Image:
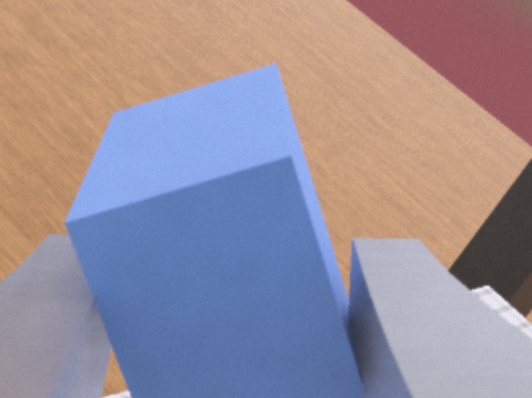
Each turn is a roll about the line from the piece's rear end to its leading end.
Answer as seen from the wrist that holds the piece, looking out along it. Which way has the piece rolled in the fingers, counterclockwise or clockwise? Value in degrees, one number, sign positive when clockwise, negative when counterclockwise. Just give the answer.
-18

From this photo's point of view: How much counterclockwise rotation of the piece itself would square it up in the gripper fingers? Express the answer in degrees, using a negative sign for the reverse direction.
-18

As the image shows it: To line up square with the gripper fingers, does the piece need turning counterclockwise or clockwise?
clockwise
